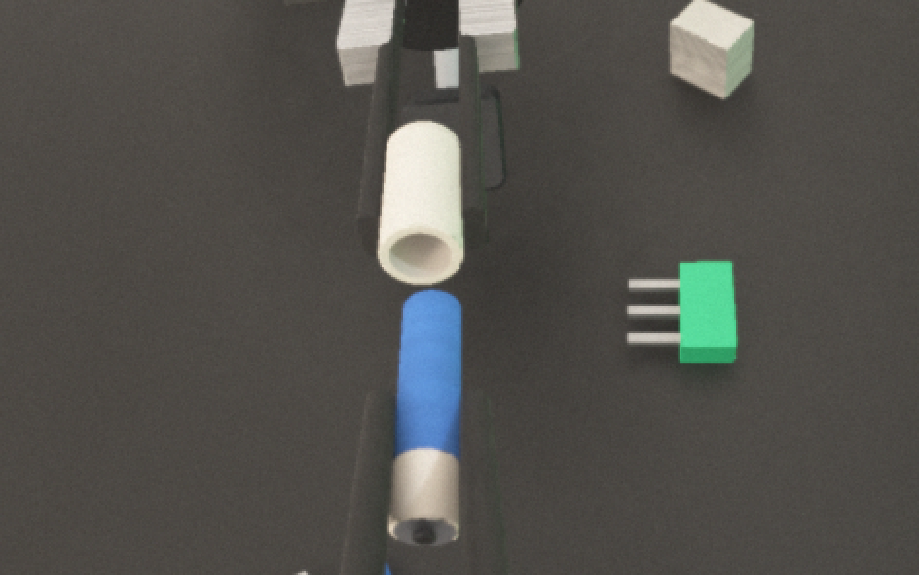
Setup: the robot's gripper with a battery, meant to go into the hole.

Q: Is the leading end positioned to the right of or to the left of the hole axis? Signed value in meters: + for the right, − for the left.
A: +0.0025

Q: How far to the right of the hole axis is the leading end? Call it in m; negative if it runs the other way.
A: +0.0025

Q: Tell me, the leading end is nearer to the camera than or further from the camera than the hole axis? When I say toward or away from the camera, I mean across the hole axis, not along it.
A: Nearer

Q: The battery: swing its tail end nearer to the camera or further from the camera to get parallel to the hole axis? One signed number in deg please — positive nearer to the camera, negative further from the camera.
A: 0

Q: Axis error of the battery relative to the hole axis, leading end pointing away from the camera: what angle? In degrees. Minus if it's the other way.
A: 0

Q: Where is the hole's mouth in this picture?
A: (420, 256)

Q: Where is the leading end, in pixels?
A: (432, 308)

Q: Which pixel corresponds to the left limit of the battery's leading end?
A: (404, 307)

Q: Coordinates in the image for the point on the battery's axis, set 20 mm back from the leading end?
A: (429, 400)

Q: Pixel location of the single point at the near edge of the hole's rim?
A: (421, 233)

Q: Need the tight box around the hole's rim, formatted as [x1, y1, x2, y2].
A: [389, 233, 452, 278]

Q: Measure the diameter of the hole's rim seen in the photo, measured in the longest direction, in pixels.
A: 63

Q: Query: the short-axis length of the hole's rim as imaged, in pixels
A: 45

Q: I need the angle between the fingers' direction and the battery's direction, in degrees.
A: 26

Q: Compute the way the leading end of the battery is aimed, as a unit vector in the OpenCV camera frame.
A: [0.03, -0.72, 0.69]

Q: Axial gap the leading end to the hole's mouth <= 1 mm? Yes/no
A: No

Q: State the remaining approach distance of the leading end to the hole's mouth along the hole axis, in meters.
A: 0.0171 m

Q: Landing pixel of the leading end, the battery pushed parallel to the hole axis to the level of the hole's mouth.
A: (433, 242)
